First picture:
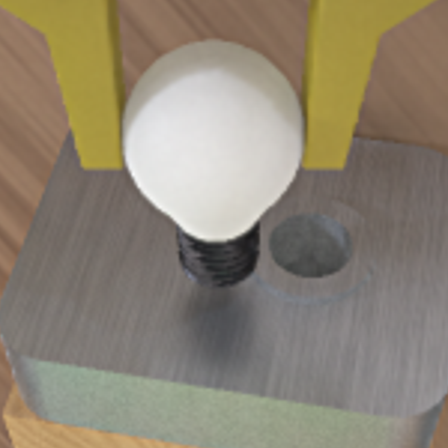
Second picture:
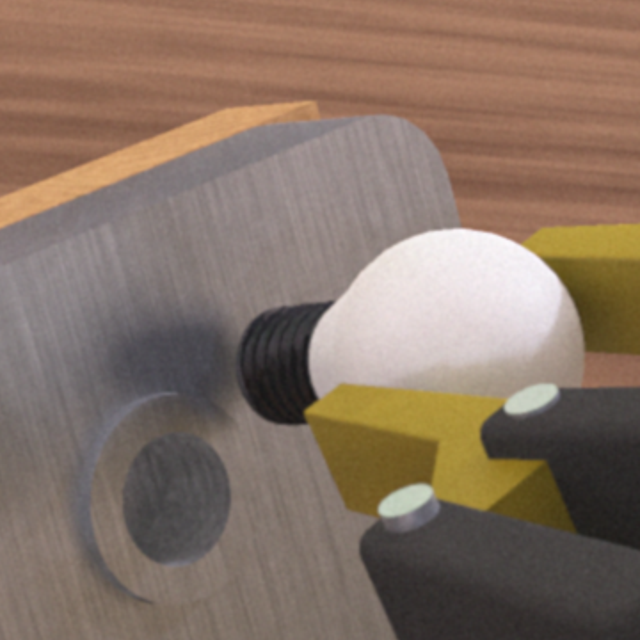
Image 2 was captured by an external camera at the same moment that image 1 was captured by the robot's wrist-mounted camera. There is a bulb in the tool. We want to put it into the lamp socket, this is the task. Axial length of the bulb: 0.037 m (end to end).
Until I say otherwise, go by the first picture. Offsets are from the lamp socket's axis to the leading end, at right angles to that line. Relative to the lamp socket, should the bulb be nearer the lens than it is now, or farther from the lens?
Farther
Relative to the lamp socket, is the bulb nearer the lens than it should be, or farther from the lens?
Nearer
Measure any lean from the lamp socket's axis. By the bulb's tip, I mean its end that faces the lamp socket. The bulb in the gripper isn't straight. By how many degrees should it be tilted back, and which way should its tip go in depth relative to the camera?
3°, tip toward the camera
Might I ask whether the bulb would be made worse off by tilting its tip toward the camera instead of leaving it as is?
No
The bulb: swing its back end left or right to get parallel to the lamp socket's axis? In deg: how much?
right, 1°
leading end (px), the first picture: (219, 258)
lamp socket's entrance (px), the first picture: (310, 244)
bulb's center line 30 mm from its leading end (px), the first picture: (211, 112)
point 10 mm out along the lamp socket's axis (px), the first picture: (315, 201)
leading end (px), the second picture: (281, 366)
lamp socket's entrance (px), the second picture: (177, 499)
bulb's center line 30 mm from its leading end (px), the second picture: (486, 354)
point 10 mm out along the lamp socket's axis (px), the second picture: (239, 504)
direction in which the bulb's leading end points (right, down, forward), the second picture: [-0.57, 0.05, 0.82]
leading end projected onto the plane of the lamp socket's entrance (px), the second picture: (249, 365)
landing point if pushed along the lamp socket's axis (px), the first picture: (219, 279)
